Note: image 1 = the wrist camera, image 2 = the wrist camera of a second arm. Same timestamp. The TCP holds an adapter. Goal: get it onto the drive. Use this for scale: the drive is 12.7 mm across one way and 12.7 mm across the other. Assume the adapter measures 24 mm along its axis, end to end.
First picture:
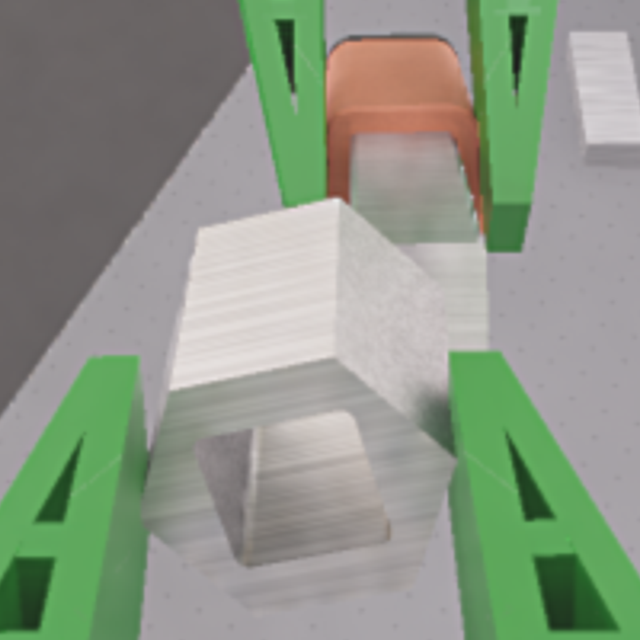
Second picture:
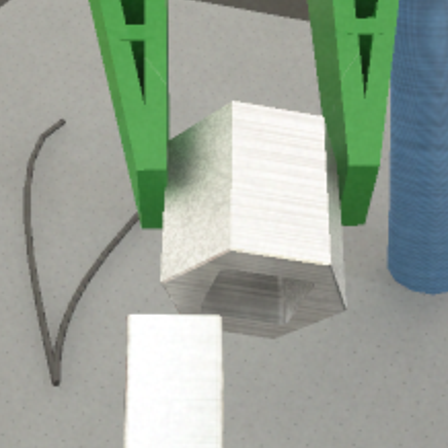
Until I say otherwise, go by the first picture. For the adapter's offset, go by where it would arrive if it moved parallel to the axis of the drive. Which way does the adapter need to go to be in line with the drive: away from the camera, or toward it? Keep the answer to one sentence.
It needs to go away from the camera.
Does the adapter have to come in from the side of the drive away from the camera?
No
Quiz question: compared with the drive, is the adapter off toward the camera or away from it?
Toward it
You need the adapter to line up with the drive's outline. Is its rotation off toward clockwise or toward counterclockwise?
It's off toward counterclockwise.
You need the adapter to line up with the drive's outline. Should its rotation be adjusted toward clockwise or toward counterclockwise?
It should be adjusted toward clockwise.
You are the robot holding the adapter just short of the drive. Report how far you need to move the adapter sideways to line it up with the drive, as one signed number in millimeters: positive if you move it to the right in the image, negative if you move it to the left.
+10.8 mm
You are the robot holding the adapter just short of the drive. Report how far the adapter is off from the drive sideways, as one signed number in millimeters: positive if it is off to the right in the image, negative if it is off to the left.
-10.8 mm
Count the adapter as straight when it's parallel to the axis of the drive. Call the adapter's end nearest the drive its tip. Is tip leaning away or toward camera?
toward
